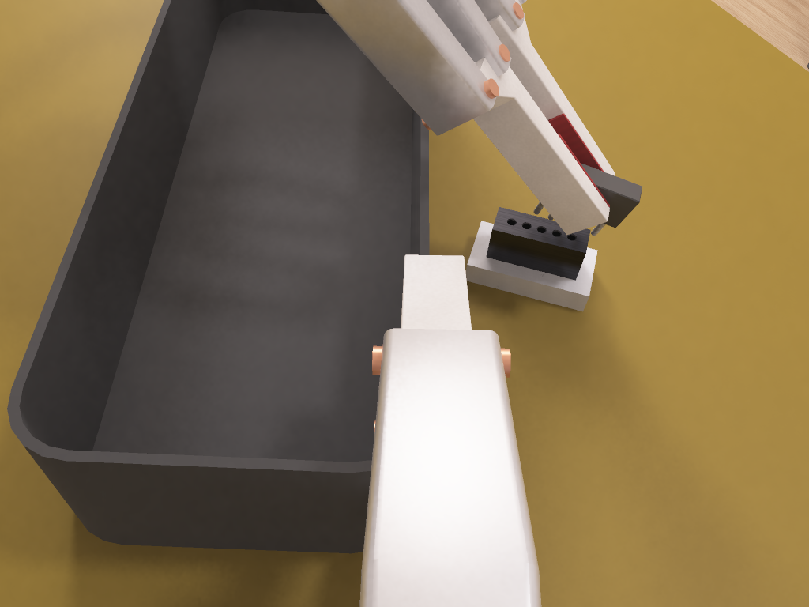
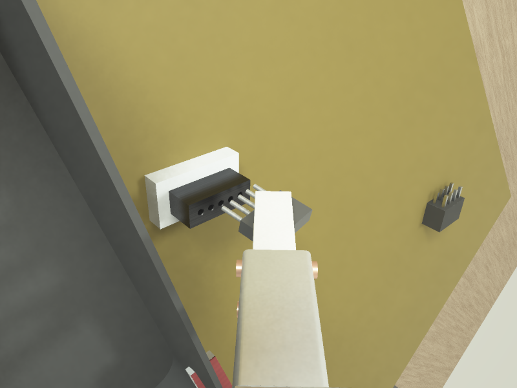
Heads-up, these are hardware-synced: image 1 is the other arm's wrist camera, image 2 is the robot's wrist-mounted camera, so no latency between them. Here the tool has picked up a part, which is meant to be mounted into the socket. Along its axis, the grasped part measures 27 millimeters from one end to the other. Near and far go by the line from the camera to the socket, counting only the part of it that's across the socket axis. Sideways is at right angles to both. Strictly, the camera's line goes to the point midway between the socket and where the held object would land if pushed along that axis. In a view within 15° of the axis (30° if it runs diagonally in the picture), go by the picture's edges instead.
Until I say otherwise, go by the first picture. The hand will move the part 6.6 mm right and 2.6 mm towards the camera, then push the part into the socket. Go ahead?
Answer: Not yet. That move goes the wrong way. Tilt the part's tail end 12 degrees left and 11 degrees away from the camera, pivoting on its leading end. Shift the part 6.6 mm left and 2.6 mm towards the camera. Then push it straight in.
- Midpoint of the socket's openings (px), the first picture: [541, 229]
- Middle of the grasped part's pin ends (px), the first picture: [565, 222]
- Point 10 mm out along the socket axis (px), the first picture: [548, 208]
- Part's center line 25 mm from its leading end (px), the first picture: [597, 182]
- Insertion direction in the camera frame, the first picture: [-0.06, 0.61, 0.79]
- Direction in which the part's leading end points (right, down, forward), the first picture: [-0.19, 0.38, 0.90]
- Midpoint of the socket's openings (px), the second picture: [221, 203]
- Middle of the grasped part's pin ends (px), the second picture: [239, 196]
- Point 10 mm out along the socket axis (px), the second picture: [236, 214]
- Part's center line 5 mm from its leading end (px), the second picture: [248, 202]
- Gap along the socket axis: 3.4 mm
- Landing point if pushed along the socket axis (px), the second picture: [233, 193]
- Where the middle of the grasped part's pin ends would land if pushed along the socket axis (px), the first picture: [562, 229]
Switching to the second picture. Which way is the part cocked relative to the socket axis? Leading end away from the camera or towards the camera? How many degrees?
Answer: Towards, 16 degrees
